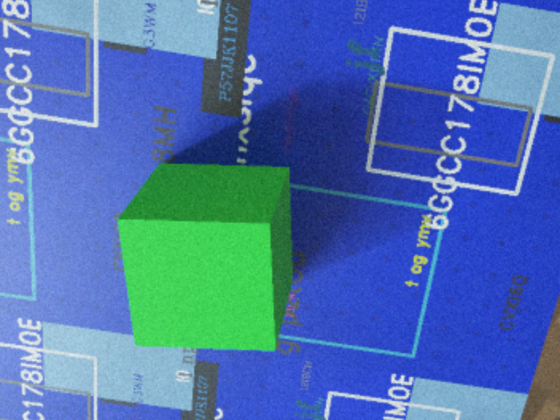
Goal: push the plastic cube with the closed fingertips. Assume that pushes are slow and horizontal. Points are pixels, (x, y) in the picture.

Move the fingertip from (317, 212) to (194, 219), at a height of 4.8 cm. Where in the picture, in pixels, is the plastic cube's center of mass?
(214, 253)

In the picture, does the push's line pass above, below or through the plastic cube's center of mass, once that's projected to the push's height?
Above it

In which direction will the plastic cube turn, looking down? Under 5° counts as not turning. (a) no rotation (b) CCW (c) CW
b
